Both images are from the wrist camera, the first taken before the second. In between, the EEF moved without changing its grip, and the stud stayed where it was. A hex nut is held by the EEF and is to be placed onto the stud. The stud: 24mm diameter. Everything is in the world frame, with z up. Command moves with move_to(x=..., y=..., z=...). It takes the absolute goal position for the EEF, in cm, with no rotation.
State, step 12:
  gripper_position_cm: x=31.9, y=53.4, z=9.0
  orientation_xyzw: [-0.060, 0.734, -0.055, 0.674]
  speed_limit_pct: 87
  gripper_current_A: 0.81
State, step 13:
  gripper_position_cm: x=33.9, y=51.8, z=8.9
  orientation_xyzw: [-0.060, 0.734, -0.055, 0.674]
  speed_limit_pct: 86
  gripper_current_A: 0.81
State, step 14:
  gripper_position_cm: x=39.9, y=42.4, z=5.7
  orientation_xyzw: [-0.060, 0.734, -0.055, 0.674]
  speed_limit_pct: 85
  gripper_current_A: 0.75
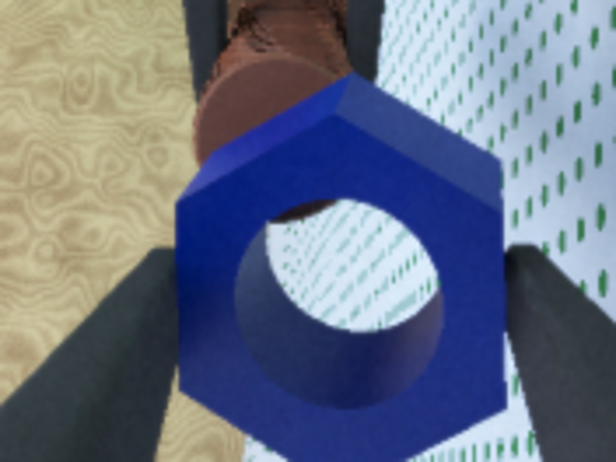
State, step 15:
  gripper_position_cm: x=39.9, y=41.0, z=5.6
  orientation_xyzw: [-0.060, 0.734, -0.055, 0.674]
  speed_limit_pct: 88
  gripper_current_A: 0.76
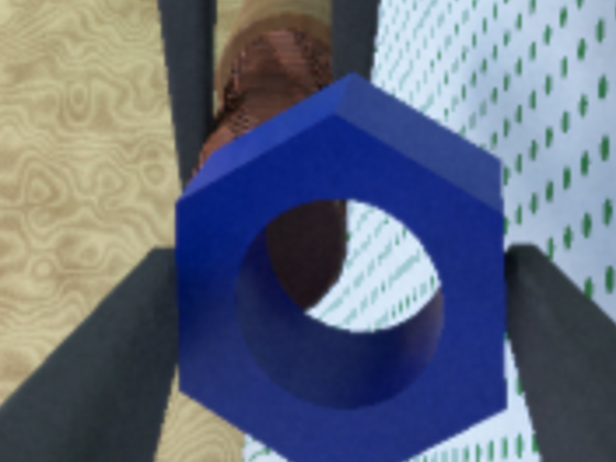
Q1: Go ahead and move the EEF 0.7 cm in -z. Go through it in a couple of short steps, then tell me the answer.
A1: Now at x=39.9, y=41.0, z=5.6
Move by x=0.0, y=0.0, z=-0.7
x: 39.9 + 0.0 = 39.9
y: 41.0 + 0.0 = 41.0
z: 5.6 - 0.7 = 4.9
Answer: move_to(x=39.9, y=41.0, z=4.9)
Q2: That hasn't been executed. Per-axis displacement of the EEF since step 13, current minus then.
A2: x=6.0, y=-10.8, z=-3.3
